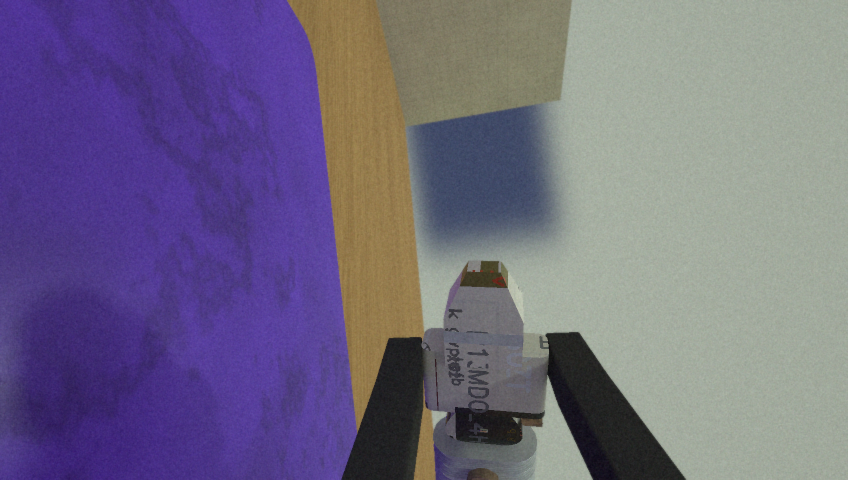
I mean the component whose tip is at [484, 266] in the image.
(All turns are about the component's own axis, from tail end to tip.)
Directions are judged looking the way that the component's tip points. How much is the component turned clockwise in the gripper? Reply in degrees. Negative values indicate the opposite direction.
-9.1
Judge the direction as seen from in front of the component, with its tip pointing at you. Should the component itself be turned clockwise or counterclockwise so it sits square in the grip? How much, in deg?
counterclockwise, 9.1°
